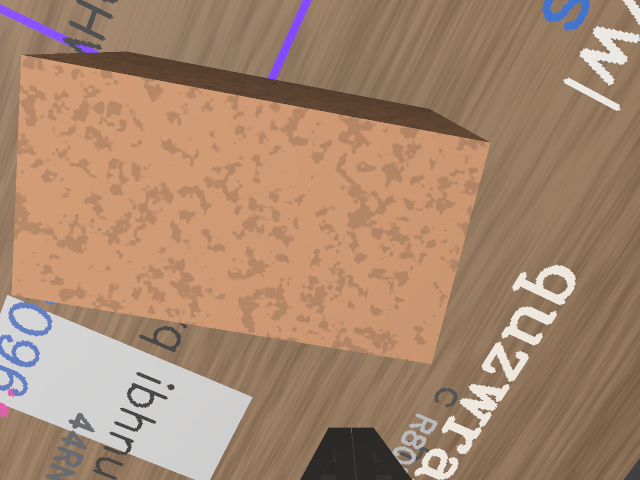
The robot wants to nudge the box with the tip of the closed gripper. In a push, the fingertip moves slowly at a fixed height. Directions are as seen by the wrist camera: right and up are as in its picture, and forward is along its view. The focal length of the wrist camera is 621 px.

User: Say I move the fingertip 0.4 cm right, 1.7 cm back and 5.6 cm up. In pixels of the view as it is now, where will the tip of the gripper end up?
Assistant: (378, 161)

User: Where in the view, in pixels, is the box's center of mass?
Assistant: (257, 185)

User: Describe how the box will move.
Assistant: It slides, and turns counterclockwise by about 45° (seen from above).
